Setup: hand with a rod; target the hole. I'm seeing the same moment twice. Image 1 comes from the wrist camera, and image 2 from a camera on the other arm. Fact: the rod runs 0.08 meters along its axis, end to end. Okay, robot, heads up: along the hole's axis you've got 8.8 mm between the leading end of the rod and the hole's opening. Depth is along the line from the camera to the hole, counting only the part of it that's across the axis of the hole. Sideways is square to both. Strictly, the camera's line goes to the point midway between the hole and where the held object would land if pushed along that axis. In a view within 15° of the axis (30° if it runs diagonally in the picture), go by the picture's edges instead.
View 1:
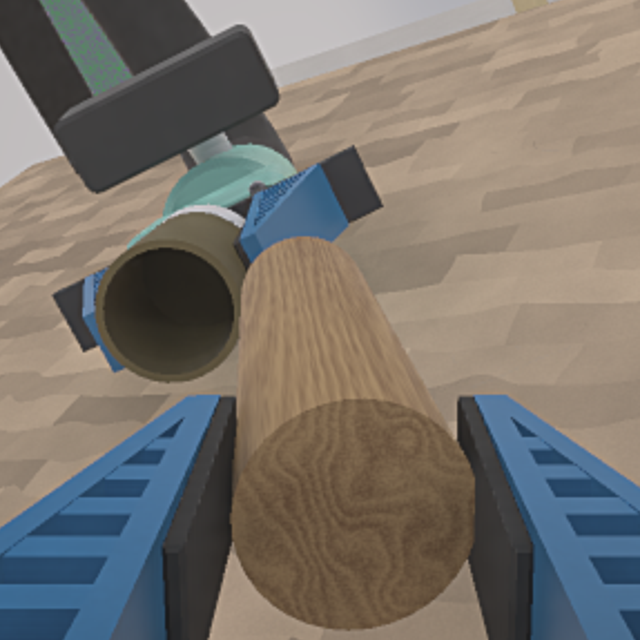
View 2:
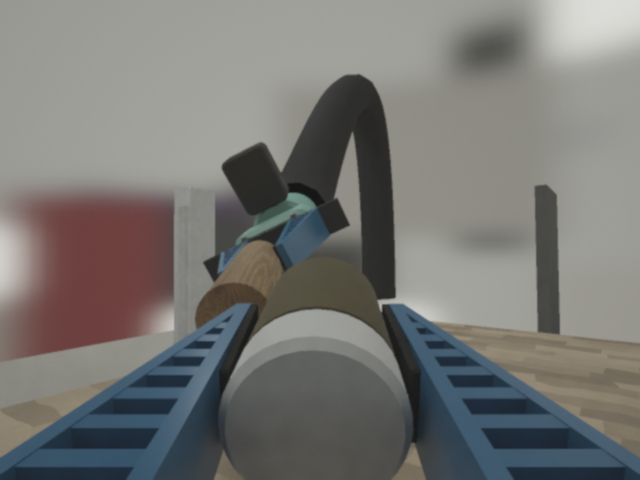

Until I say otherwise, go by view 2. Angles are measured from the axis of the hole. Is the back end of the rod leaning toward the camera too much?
No
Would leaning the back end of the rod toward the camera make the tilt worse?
No
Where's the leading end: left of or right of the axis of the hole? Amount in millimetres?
Left, 21.9 mm
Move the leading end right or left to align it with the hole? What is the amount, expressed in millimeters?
Right, 21.9 mm
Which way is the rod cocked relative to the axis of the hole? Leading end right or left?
Right
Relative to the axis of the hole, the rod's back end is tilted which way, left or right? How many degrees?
Left, 4 degrees
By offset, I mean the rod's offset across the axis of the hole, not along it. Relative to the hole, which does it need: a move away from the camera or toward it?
toward
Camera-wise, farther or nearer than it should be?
Farther
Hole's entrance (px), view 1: (168, 312)
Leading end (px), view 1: (303, 297)
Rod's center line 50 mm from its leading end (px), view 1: (327, 397)
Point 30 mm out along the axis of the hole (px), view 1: (130, 362)
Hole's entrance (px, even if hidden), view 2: (323, 310)
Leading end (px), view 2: (234, 320)
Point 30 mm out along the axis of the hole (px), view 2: (325, 277)
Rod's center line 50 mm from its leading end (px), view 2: (253, 277)
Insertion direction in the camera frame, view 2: [-0.04, 0.20, -0.98]
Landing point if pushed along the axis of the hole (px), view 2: (226, 333)
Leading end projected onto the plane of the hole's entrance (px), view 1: (306, 286)
